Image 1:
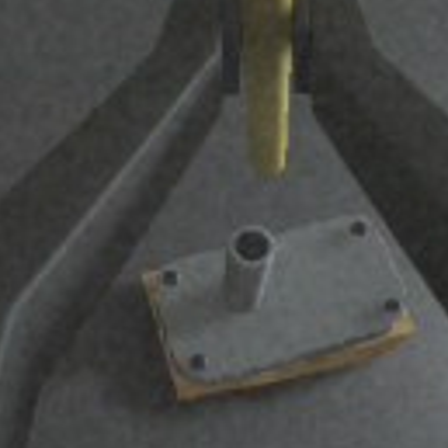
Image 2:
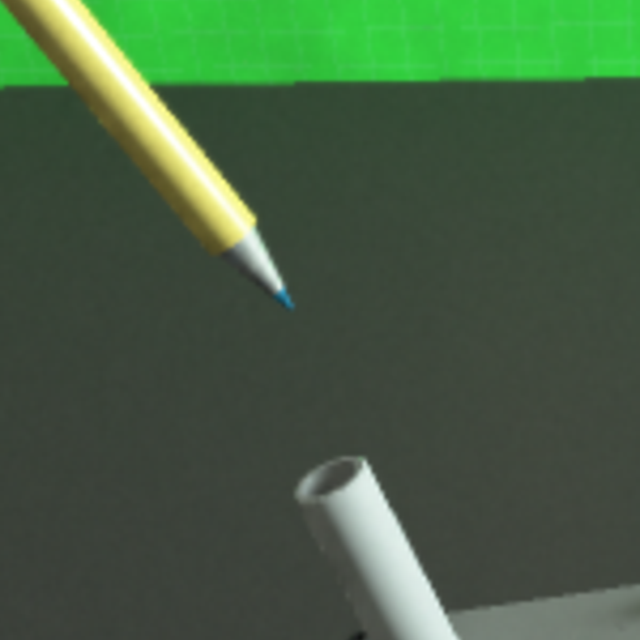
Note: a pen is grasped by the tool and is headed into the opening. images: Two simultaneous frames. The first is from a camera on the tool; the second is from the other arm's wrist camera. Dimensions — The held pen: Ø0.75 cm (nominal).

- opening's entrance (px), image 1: [251, 245]
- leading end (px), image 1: [267, 177]
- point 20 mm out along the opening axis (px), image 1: [259, 211]
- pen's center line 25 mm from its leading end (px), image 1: [266, 140]
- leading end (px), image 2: [290, 307]
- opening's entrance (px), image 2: [328, 478]
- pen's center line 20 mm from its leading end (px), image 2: [197, 193]
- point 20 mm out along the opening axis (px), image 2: [264, 357]
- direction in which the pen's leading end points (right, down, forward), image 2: [0.55, 0.72, 0.42]
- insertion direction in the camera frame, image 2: [0.39, 0.83, 0.40]
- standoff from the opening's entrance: 23.5 mm
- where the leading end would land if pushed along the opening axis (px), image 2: [364, 450]
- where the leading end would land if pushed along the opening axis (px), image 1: [257, 221]
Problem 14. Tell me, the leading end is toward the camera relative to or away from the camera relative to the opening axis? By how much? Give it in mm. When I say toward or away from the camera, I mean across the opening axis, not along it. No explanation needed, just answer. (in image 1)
6.8 mm away
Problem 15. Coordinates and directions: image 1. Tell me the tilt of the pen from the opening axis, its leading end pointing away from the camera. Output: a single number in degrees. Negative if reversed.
11
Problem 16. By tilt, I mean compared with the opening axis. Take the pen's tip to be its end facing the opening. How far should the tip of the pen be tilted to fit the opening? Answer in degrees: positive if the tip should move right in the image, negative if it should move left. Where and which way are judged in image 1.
-4°
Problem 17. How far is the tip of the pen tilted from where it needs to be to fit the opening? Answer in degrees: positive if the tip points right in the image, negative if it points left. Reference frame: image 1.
+4°
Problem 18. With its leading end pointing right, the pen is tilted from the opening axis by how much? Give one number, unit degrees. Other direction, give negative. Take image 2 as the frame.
11
